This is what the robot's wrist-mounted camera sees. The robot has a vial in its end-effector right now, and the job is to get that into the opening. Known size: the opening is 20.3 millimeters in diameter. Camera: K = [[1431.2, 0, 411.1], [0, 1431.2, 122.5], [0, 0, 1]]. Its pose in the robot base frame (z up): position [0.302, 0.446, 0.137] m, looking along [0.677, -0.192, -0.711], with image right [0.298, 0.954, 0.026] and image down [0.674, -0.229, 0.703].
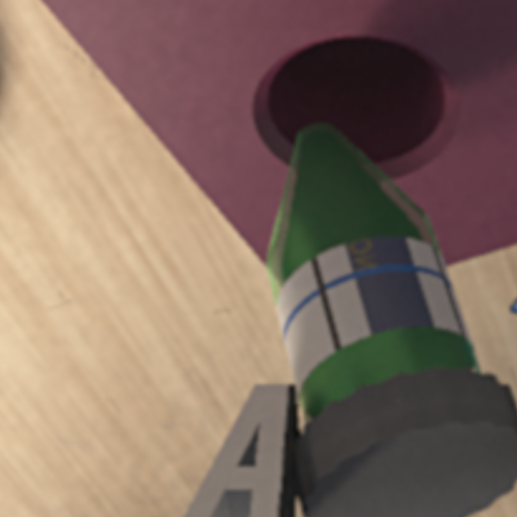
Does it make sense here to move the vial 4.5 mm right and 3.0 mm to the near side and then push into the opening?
Not yet. Tilt the vial's rear end 13.8 degrees left and 4.5 degrees to the near side, pivoting on its tip. Then make that move, and push it straight in.
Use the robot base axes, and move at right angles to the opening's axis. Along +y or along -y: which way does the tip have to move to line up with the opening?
+y
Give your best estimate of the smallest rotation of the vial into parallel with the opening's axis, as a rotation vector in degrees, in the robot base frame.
[11, -9, 0]
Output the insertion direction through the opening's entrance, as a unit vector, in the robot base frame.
[0.00, 0.00, -1.00]
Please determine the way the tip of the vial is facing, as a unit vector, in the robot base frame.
[-0.15, -0.20, -0.97]
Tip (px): (316, 136)
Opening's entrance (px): (356, 113)
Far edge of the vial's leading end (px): (316, 148)
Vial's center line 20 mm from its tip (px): (358, 277)
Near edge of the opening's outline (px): (358, 46)
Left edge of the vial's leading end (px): (297, 139)
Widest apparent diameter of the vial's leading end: 40 px
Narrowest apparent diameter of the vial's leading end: 25 px
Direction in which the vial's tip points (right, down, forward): [-0.26, -0.74, 0.62]
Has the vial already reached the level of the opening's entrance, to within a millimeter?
Yes
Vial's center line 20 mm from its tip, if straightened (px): (312, 272)
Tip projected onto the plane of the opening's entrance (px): (316, 131)
